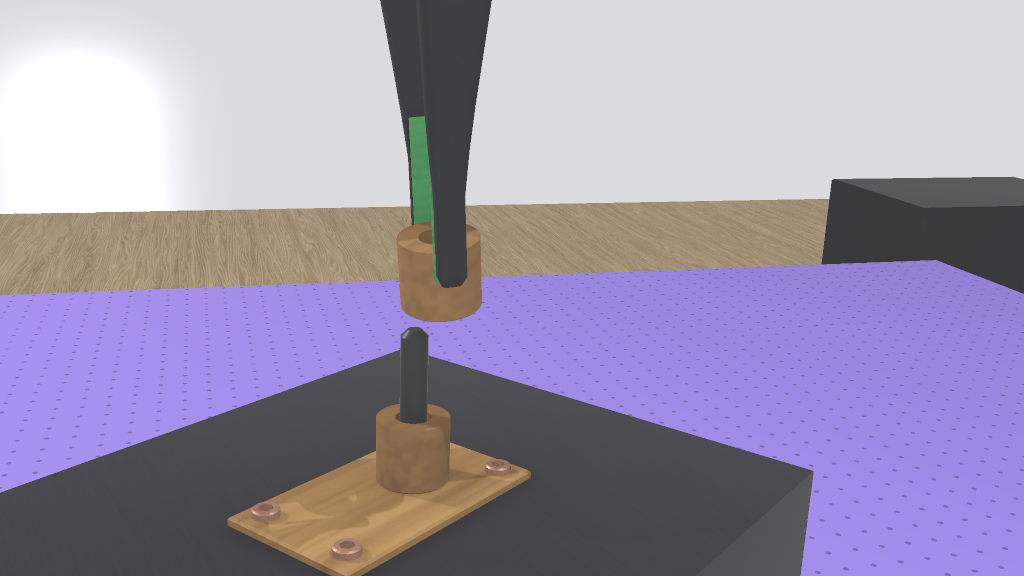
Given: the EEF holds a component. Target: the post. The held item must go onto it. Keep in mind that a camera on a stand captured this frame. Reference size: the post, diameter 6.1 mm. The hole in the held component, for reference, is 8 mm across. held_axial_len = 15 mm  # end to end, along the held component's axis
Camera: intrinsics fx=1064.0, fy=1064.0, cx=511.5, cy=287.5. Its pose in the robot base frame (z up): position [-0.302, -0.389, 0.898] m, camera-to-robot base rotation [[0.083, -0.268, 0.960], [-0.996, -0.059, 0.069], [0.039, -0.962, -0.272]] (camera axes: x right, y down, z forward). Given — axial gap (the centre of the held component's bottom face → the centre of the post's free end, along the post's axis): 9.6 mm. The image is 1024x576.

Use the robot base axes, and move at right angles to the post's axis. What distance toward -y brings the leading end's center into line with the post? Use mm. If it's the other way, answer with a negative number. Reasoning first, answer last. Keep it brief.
Move to the right ≈ -5.5 mm, along [0.15, -0.99, 0.00]
Move further from the camera ≈ 12.7 mm, along [0.99, 0.15, 0.00]
y: -5.5 × -0.99 + 12.7 × 0.15 = 7.4 mm
Answer: -7.4
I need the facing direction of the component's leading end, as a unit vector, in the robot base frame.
[0.18, -0.03, -0.98]
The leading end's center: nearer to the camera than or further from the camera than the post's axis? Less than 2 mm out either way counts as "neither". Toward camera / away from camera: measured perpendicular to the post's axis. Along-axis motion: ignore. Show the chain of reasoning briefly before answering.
Leading end at [441, 303], post at [414, 329]
Gap along the axis ≈ 9.6 mm
Pushed straight on, it lands at [440, 348]
Its miss has a component of 19.3 px nearer to the camera
Scale that way ≈ 1.52 px/mm
Offset = 19.3 / 1.52 = 12.7 mm
Answer: nearer
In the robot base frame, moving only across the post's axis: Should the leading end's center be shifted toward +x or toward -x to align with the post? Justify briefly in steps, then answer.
Move to the right ≈ -5.5 mm, along [0.15, -0.99, 0.00]
Move further from the camera ≈ 12.7 mm, along [0.99, 0.15, 0.00]
x: -5.5 × 0.15 + 12.7 × 0.99 = 11.7 mm
Answer: +x
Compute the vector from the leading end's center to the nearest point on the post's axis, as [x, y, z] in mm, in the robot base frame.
[11.7, 7.4, 0.0]
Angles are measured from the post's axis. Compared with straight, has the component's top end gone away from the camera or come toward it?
Toward
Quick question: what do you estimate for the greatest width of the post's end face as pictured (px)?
15
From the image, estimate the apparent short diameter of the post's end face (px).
5
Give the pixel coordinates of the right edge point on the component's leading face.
[481, 302]
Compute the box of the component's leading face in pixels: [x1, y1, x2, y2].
[400, 286, 481, 322]
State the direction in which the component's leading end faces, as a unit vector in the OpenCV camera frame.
[0.01, 0.90, 0.44]
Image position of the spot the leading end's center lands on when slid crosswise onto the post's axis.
[415, 286]
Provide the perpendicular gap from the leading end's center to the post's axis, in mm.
13.8
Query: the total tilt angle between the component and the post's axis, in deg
10
